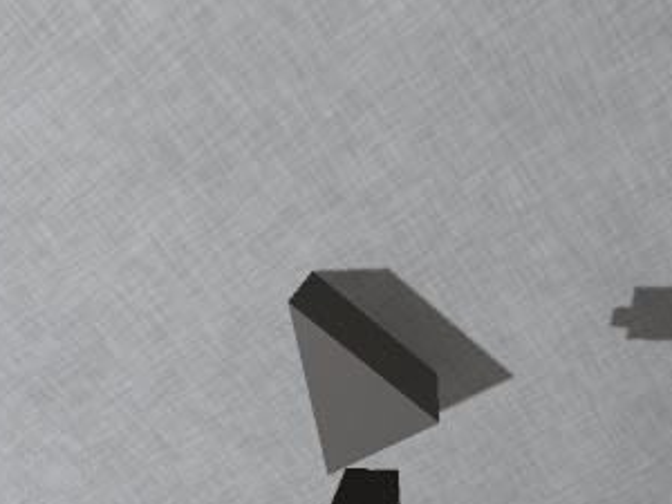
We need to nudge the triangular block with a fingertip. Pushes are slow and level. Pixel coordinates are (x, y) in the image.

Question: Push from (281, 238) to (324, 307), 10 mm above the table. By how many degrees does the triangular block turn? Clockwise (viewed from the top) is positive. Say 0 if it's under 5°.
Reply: 0

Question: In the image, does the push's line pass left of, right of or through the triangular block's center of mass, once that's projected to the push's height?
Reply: Through it

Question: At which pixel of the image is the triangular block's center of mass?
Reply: (359, 378)

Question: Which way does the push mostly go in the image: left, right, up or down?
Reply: down
